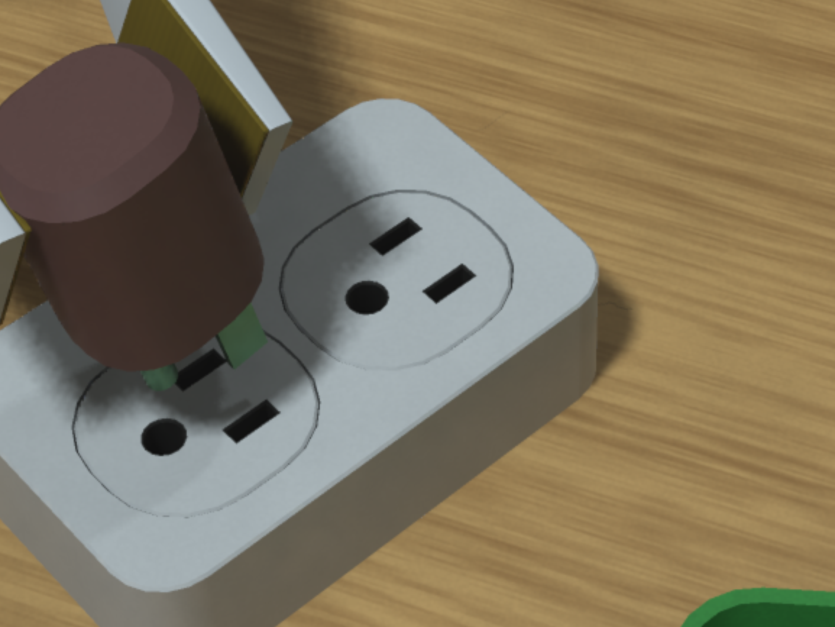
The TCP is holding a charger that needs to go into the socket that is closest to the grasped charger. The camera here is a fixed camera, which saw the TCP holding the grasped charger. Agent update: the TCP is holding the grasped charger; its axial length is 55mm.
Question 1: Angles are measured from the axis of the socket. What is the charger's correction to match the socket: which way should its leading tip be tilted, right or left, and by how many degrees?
Left, 9 degrees

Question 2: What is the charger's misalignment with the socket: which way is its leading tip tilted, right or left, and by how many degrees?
Right, 9 degrees

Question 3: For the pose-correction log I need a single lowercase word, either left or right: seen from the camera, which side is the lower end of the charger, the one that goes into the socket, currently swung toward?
right

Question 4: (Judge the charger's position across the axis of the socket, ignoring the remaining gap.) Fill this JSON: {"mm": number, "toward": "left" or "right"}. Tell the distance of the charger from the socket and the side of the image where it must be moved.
{"mm": 1.2, "toward": "left"}

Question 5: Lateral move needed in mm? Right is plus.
-1.2 mm

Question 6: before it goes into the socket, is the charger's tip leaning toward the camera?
no

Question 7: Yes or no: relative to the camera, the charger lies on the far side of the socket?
Yes
